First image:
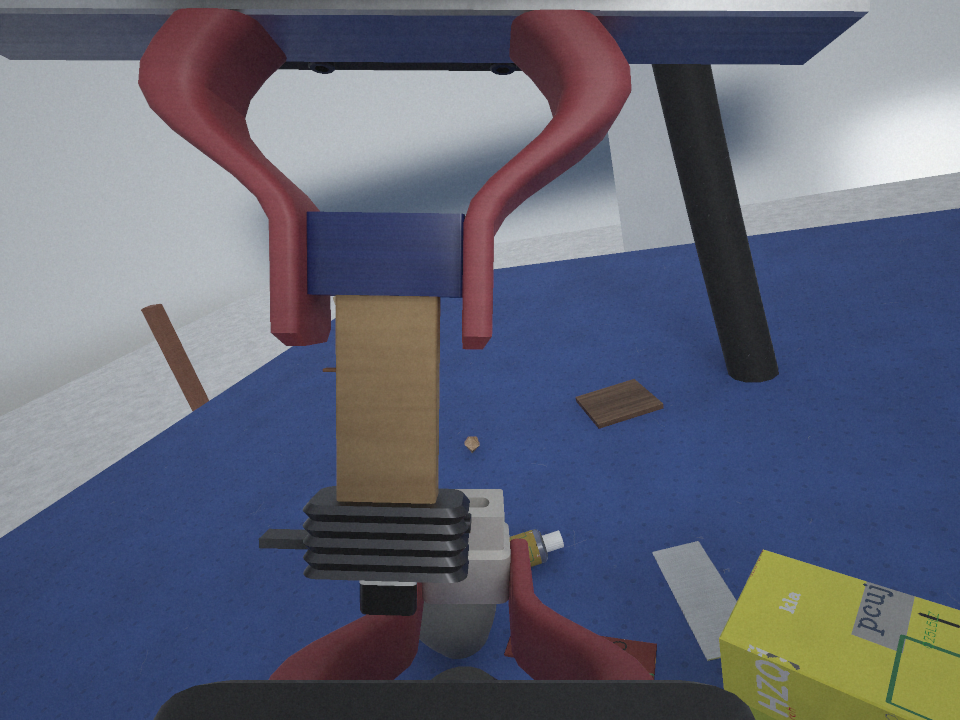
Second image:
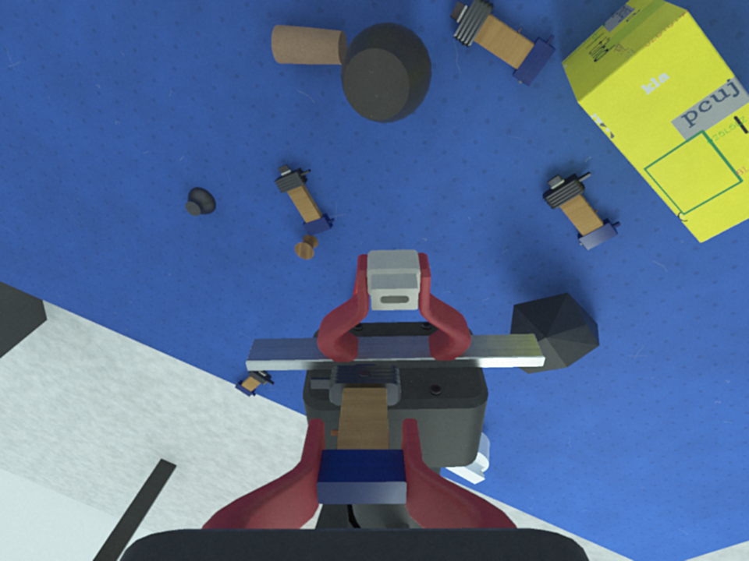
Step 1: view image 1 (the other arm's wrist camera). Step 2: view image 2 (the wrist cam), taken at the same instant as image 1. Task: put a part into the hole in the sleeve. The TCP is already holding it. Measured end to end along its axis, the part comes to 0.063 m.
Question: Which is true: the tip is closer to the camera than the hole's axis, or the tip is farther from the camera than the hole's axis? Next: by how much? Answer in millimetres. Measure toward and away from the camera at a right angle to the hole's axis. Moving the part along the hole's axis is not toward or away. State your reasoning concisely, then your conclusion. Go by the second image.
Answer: The second image: tip at (365, 366), hole at (394, 299)
The first image: tip at (388, 611), hole at (465, 502)
Let g be the gap along the axis, d the offset away from the second image's camera, and s the offset to the right in the second image
s ≈ -11.0 mm
In the second image it looks 26.2 mm out along the axis: 0.64 g + 0.76 d + 0.04 s = 26.2
In the first image it looks -16.9 mm out along the axis: 0.8 g - 0.6 d - 0.03 s = -16.9
Solving: g = 2.9 mm, d = 32.6 mm
Final answer: Farther, 32.6 mm
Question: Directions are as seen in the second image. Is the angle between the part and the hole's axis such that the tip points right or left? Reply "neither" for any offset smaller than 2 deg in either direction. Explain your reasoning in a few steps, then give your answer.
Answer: Tip at (365, 366)
50 mm back along its center line: (362, 457)
If it were straight, that would be at (362, 490)
The difference has a component of 1.9 px right
At about 3.34 px/mm, that's 1.9 / 3.34 = 0.6 mm
Its rear end leans asin(0.6 / 50) = 1° that way, so its tip points left
Final answer: neither
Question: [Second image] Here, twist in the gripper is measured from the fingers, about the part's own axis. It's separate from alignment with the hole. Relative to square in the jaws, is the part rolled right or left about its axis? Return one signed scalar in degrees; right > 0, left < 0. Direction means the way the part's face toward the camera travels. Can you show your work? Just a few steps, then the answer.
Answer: Across its tip, its midline runs from (354, 366) to (376, 366)
Square in the fingers, that would run from (354, 366) to (376, 366)
So it's rolled about 0°
Final answer: 0
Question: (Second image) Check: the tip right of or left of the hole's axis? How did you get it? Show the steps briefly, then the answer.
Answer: Tip at (365, 366), hole at (394, 299)
Gap along the axis ≈ 2.8 mm
Pushed straight in, it lands at (365, 361)
Its miss has a component of 28.8 px left
Scale that way ≈ 2.62 px/mm
Offset = 28.8 / 2.62 = 11.0 mm
Final answer: Left
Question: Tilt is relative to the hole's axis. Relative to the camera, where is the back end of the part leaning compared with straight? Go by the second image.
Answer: Toward the camera
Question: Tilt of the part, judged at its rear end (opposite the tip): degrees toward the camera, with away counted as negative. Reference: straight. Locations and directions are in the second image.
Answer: 18°
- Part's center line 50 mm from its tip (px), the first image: (389, 302)
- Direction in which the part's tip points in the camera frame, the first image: [-0.02, 1.00, 0.09]
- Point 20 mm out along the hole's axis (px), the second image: (396, 339)
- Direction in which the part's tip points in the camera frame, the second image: [0.00, -0.34, 0.94]
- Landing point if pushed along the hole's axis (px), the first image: (389, 624)
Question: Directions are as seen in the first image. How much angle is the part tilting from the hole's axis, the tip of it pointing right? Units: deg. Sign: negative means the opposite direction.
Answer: -3
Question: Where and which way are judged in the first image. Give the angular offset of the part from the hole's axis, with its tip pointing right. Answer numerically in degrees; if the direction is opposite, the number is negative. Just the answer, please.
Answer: -3
